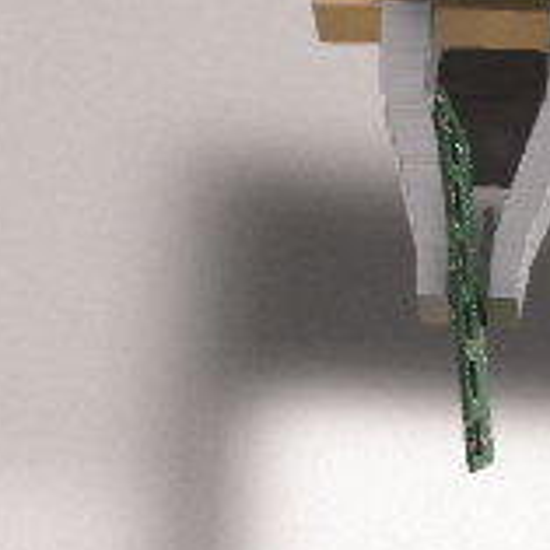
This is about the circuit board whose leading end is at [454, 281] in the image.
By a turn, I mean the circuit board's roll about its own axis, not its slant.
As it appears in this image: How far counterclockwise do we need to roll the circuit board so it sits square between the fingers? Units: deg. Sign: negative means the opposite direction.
-8
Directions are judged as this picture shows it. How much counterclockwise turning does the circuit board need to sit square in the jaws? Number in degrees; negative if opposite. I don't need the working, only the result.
-8
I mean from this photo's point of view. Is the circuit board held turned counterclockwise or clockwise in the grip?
Counterclockwise
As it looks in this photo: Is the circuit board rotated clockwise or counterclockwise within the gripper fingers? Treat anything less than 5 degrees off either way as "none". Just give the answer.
Counterclockwise
